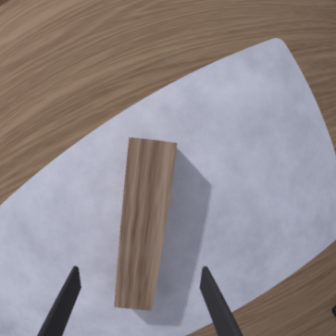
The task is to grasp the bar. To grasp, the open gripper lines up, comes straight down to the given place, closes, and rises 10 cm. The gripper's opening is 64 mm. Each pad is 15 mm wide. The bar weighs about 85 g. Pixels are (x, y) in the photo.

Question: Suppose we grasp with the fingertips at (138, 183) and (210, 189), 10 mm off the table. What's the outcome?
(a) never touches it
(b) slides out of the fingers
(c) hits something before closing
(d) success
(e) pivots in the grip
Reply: c
